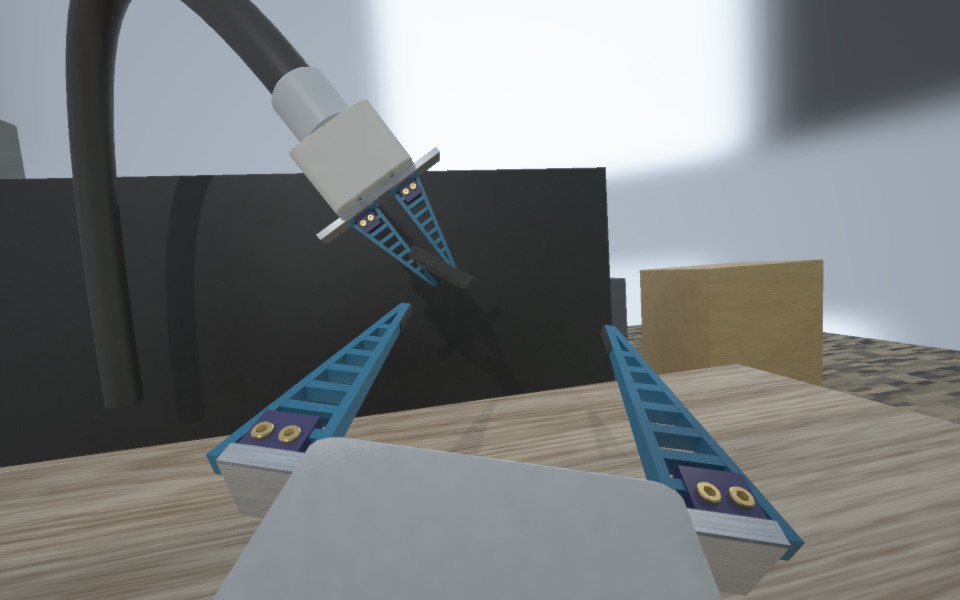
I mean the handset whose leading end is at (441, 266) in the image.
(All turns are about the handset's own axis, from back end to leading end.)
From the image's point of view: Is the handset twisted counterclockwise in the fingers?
yes
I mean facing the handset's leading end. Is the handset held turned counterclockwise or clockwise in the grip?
counterclockwise
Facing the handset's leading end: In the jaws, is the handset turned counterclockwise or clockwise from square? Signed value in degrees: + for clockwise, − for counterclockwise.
-24
